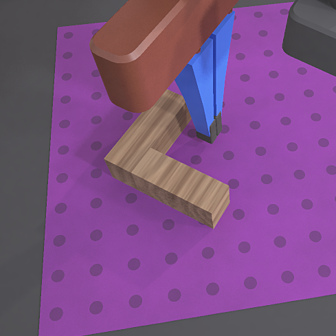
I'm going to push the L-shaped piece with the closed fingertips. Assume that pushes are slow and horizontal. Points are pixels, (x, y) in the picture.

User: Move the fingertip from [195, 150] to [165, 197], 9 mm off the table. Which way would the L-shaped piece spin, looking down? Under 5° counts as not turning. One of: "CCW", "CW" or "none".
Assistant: CW
